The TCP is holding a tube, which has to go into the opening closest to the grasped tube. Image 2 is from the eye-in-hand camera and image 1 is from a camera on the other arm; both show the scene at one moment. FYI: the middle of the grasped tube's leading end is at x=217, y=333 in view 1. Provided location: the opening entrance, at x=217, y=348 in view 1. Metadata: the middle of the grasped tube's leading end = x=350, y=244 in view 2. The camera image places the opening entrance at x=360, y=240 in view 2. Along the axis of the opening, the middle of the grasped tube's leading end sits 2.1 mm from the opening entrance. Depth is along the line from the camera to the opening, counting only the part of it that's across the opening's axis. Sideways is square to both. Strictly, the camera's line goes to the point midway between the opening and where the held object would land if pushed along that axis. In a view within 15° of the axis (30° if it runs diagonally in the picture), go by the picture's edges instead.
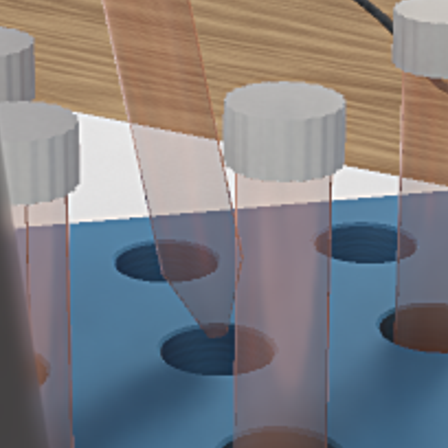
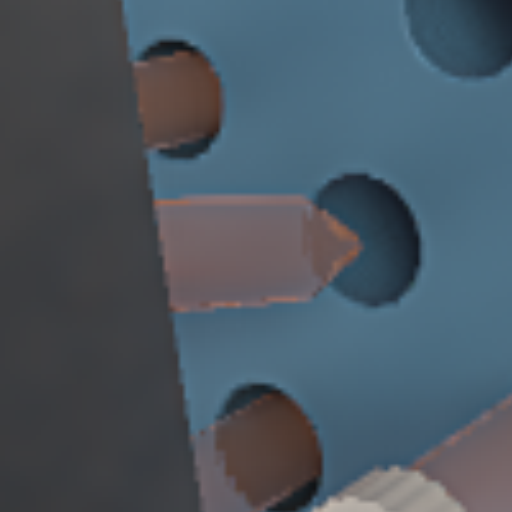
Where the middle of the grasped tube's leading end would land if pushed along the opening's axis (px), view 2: x=360, y=240
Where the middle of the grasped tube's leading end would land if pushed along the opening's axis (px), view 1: x=217, y=348
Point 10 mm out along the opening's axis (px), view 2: x=311, y=261

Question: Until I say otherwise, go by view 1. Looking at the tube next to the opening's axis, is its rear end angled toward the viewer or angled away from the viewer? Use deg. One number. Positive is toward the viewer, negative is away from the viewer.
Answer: -3
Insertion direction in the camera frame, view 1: [0.01, 0.96, 0.29]
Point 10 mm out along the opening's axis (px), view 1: x=217, y=275
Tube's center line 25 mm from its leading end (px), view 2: x=191, y=253
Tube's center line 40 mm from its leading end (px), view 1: x=152, y=31

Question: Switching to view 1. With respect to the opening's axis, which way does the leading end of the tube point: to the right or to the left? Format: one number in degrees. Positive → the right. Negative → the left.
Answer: +11

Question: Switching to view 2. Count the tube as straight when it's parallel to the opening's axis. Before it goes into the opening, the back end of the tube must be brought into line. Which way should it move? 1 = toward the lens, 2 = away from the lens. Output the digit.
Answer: 1

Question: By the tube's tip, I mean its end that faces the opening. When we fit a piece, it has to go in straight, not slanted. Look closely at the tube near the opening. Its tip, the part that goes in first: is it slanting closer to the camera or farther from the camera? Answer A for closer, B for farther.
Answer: A
